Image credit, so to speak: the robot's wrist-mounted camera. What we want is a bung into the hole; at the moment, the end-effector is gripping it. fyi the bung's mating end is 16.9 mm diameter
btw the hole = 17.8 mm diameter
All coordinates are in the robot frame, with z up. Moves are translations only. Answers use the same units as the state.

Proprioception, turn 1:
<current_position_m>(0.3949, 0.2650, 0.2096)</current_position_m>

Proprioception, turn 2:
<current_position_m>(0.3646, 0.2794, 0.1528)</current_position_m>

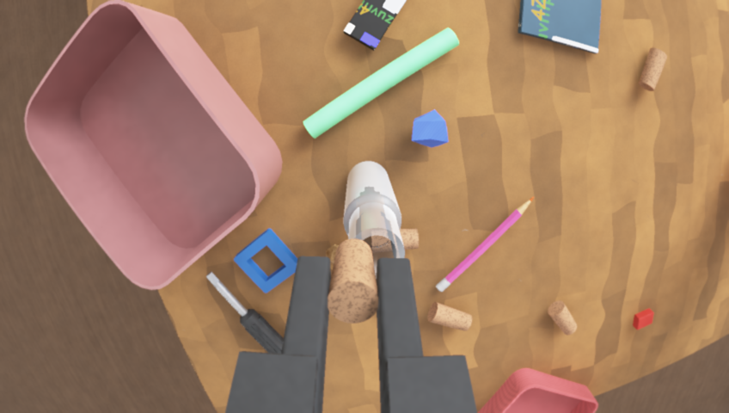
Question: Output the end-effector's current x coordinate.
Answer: 0.3646
